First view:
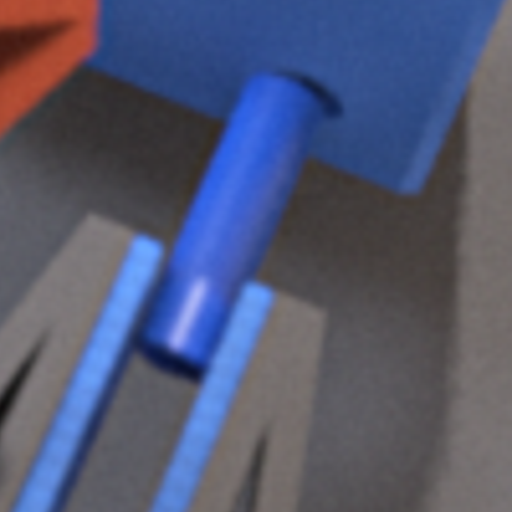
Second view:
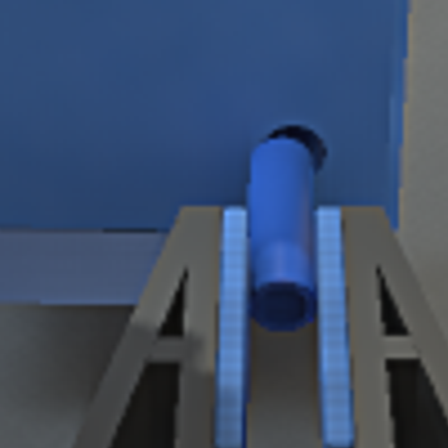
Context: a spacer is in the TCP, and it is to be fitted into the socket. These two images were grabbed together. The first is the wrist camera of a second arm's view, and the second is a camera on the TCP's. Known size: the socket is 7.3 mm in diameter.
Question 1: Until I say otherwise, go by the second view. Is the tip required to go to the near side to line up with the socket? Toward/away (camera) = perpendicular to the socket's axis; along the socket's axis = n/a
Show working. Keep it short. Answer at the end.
The second view: tip at (281,163), socket at (293,153)
The first view: tip at (285,97), socket at (302,96)
Let g be the gap along the axis, d the offset away from the second view's camera, and s the offset to the right in the second view
s ≈ -1.3 mm
In the second view it looks 1.1 mm out along the axis: 0.55 g + 0.83 d + 0.01 s = 1.1
In the first view it looks 0.7 mm out along the axis: 0.9 g + 0.44 d - 0.03 s = 0.7
Solving: g = 0.1 mm, d = 1.3 mm
Answer: yes
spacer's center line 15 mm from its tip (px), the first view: (219,251)
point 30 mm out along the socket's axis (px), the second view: (297,328)
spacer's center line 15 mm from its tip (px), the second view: (282,244)
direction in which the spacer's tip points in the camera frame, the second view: [-0.03, -0.42, 0.91]
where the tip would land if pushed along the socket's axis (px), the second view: (281,162)
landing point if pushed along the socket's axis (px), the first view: (286,96)

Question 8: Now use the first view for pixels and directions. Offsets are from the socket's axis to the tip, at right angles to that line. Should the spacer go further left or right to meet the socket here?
right
